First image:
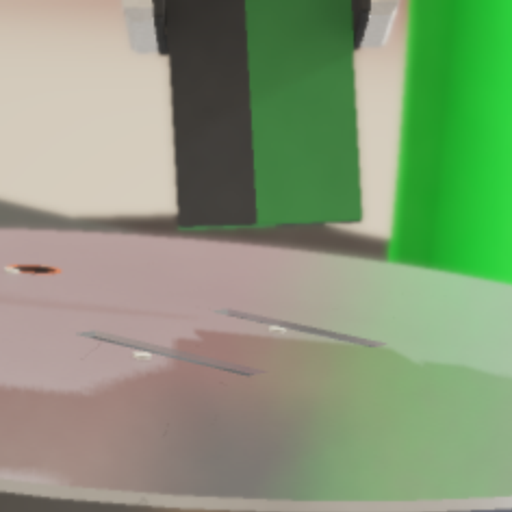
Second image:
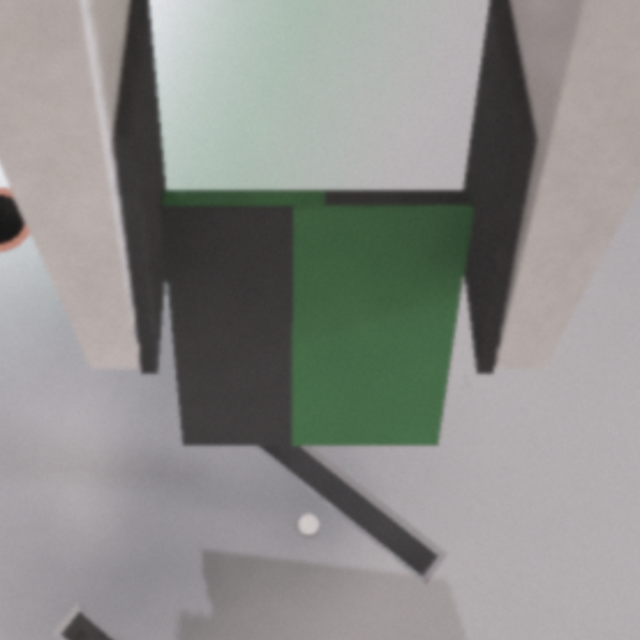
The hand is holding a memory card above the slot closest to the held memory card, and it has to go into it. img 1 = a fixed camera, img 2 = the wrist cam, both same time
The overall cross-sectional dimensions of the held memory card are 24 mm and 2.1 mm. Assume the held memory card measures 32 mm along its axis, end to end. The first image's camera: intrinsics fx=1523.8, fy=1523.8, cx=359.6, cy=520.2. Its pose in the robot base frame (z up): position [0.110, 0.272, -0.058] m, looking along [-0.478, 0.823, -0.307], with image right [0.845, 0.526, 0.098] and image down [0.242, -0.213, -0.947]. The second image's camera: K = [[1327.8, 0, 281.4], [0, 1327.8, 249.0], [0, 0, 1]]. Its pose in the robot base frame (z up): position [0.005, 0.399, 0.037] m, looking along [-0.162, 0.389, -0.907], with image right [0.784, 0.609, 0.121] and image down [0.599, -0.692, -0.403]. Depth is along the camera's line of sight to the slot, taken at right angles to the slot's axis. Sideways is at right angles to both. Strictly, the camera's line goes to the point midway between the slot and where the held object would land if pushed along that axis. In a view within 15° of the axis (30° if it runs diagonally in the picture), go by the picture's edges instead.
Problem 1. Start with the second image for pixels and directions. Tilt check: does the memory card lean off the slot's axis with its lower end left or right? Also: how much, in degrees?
Right, 15 degrees
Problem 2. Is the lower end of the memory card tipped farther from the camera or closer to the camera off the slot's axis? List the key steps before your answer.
Lower end at (310, 438)
30 mm back along its center line: (316, 215)
If it were straight, that would be at (367, 326)
The difference has a component of 80.4 px farther from the camera
At about 11.98 px/mm, that's 80.4 / 11.98 = 6.7 mm
Its upper end leans asin(6.7 / 30) = 13° that way, so its lower end points closer to the camera
Final answer: Closer
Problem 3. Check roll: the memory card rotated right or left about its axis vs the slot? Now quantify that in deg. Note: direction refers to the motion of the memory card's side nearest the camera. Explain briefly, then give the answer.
Across its lower end, its midline runs from (183, 438) to (437, 438)
Matched to the slot, that would run from (210, 377) to (417, 503)
So it's rolled about 37° right
Final answer: Right, 37 degrees
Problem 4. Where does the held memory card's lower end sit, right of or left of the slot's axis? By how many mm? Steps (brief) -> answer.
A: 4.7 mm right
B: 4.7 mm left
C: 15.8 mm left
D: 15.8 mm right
Lower end at (310, 438), slot at (336, 489)
Gap along the axis ≈ 12.7 mm
Pushed straight in, it lands at (292, 471)
Its miss has a component of 46.1 px left
Scale that way ≈ 9.77 px/mm
Offset = 46.1 / 9.77 = 4.7 mm
Final answer: B
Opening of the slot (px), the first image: (297, 327)
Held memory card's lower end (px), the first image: (270, 225)
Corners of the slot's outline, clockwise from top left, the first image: (216, 311), (228, 309), (383, 343), (371, 346)
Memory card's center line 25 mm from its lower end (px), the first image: (260, 33)
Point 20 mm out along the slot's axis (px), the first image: (311, 172)
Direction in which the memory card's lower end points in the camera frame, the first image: [0.06, 1.00, 0.00]
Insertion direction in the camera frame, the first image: [-0.10, 0.95, 0.31]
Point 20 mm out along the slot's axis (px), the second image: (371, 435)
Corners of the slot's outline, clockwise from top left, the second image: (250, 405), (440, 554), (424, 576), (234, 424)
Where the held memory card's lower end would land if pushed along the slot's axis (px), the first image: (263, 322)
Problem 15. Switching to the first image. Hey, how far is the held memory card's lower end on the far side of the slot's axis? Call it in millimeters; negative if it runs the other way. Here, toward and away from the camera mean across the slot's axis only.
1.4
